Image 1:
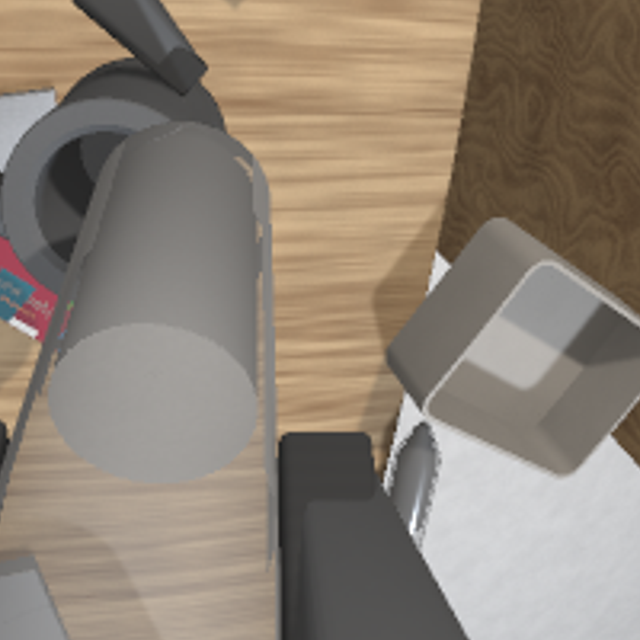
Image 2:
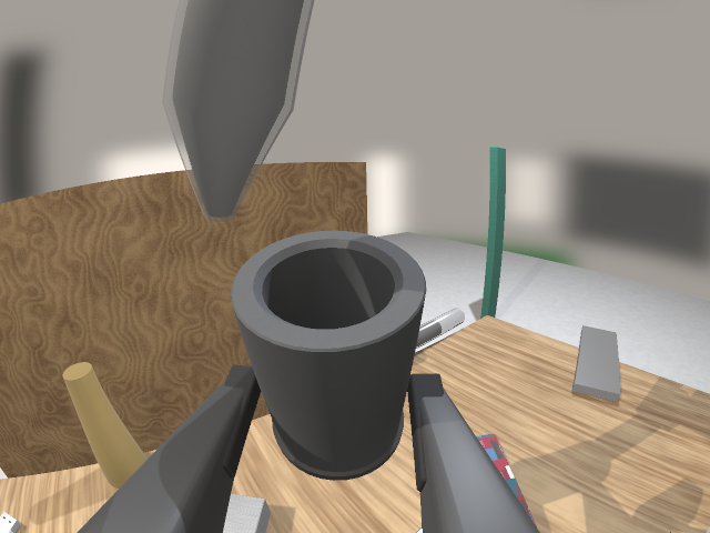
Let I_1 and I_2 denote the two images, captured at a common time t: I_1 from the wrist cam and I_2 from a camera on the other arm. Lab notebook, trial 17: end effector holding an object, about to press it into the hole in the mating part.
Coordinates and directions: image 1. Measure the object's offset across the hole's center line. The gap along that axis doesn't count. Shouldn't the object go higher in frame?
No
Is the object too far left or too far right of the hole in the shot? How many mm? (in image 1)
Right, 16 mm
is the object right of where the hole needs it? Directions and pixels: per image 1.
yes
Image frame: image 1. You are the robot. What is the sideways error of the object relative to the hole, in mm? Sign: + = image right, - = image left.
+16 mm
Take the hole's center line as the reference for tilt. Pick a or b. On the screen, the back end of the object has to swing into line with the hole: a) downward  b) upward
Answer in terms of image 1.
b
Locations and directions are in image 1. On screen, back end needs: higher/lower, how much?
Higher, 13°
